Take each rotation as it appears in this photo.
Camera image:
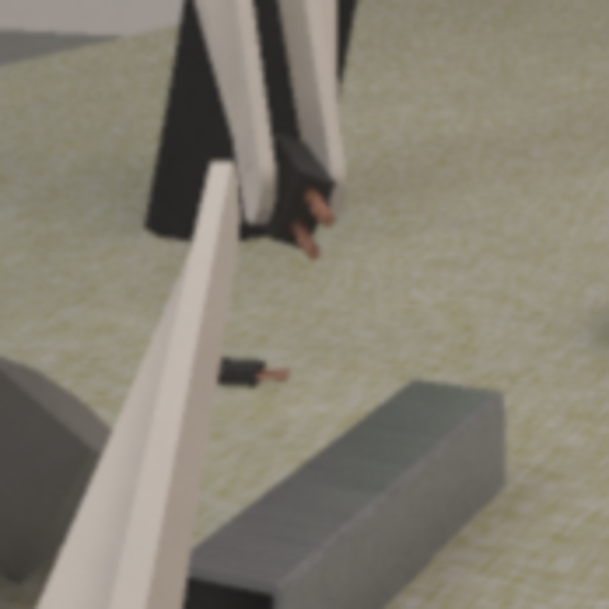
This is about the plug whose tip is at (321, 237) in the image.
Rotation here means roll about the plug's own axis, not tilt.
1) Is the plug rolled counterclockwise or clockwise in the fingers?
clockwise

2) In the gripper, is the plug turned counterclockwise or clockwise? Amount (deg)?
clockwise, 17 degrees
